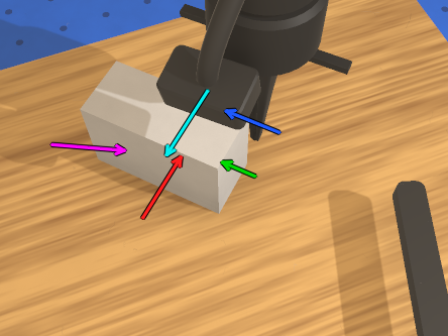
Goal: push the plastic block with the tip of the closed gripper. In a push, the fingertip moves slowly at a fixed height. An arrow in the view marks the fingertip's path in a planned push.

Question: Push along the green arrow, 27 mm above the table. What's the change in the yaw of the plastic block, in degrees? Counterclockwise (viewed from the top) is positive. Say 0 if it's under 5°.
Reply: 0
